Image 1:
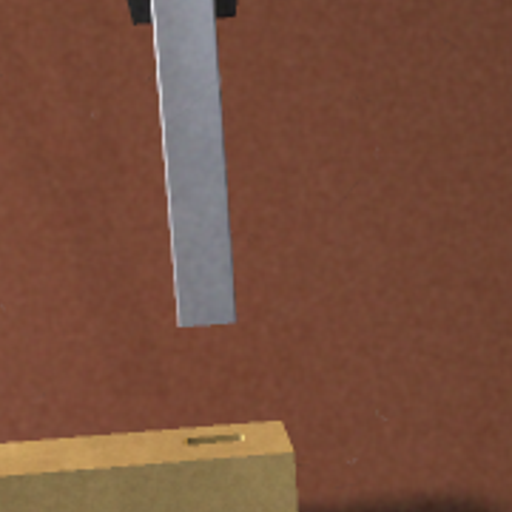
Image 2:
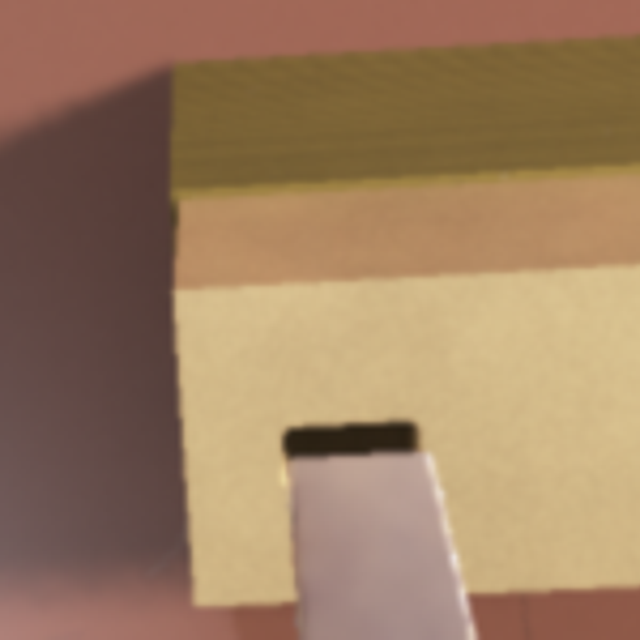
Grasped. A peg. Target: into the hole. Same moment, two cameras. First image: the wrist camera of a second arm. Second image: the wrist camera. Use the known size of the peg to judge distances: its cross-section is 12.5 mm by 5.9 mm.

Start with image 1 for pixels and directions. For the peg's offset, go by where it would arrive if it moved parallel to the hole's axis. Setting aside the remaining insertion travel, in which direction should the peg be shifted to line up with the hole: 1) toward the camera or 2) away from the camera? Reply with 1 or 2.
2
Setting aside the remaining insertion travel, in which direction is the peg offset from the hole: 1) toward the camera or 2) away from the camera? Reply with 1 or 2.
1
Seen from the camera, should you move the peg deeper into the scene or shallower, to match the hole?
Deeper
